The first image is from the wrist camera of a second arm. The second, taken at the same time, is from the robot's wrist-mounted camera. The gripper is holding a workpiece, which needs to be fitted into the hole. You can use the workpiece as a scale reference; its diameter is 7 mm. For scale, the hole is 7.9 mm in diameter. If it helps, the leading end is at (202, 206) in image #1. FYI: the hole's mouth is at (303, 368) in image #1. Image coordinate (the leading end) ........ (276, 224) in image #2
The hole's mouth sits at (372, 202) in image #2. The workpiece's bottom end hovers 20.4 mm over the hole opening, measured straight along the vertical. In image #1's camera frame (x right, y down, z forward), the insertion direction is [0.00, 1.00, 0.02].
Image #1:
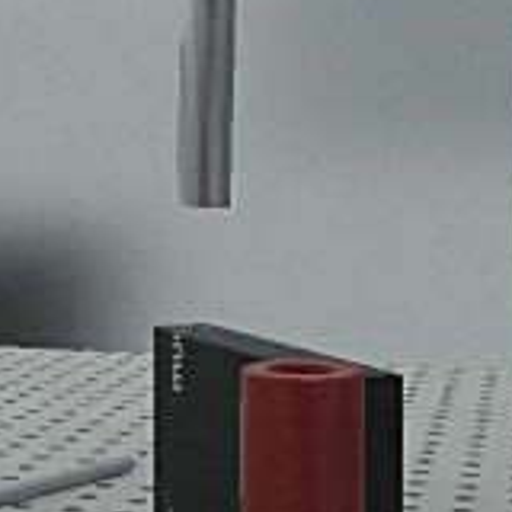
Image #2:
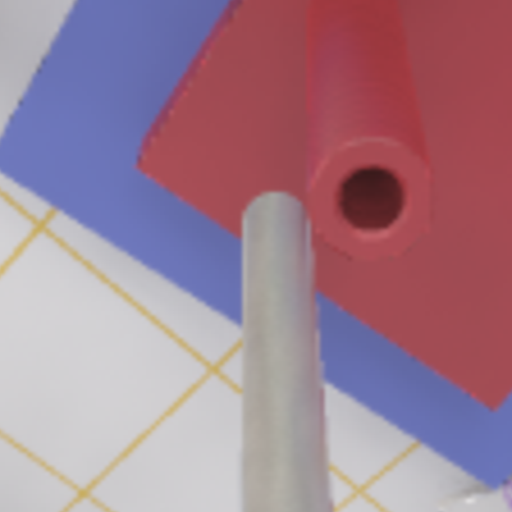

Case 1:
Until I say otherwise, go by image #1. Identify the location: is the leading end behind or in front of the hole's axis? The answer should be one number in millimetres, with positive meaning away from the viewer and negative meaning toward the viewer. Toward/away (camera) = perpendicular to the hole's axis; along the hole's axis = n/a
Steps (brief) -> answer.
Image #1: leading end at (202, 206), hole at (303, 368)
Image #2: leading end at (276, 224), hole at (372, 202)
Let g be the gap along the axis, d the offset away from image #1's camera, and s the offset to the right in image #1
s ≈ -12.7 mm
In image #1 it looks 20.3 mm out along the axis: 0.99 g + 0.16 d + 0.01 s = 20.3
In image #2 it looks 1.0 mm out along the axis: 0.39 g - 0.8 d + 0.46 s = 1.0
Solving: g = 20.4 mm, d = 1.4 mm
=> 1.4
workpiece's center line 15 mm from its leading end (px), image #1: (206, 89)
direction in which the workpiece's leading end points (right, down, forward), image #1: [-0.03, 1.00, 0.02]
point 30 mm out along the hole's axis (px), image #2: (385, 323)
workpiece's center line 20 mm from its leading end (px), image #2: (279, 317)
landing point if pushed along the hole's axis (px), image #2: (278, 150)
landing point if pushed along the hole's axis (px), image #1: (202, 365)

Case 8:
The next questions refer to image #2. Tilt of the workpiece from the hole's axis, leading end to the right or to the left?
left
